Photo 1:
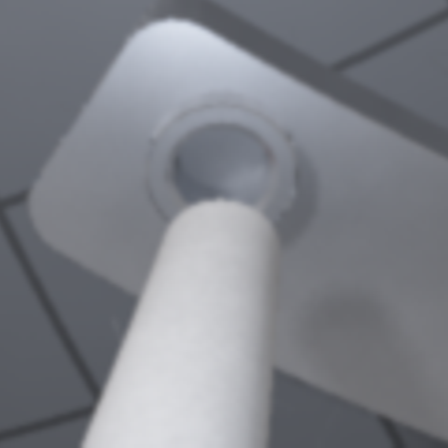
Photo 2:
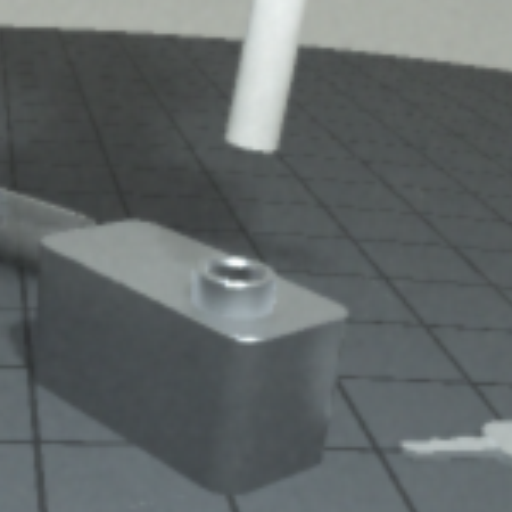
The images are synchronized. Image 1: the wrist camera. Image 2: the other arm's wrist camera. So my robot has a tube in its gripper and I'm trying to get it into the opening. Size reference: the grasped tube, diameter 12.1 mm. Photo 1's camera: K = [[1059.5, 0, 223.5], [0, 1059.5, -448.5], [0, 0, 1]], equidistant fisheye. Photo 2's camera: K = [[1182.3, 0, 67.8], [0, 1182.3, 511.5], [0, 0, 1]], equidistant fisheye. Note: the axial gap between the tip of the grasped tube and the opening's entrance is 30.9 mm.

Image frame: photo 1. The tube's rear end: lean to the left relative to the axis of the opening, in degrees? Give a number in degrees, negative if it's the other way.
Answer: +4
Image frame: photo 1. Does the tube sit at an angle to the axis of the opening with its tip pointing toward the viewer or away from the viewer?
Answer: toward
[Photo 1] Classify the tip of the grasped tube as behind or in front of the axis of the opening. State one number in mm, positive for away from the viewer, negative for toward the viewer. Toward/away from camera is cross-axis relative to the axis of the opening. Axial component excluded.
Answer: +0.2
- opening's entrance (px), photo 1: x=221, y=174
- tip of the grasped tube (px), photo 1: x=221, y=252
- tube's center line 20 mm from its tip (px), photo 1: x=203, y=333
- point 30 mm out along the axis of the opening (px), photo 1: x=222, y=247
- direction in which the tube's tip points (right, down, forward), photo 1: [0.07, 0.27, 0.96]
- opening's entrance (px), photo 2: x=235, y=269
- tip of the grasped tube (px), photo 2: x=251, y=143
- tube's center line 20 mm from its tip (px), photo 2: x=267, y=59
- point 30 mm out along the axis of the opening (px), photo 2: x=250, y=147
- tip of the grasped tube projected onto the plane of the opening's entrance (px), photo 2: x=236, y=269
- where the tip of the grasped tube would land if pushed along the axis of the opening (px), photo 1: x=221, y=176
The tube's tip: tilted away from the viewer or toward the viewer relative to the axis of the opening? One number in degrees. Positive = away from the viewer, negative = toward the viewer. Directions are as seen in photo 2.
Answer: -1
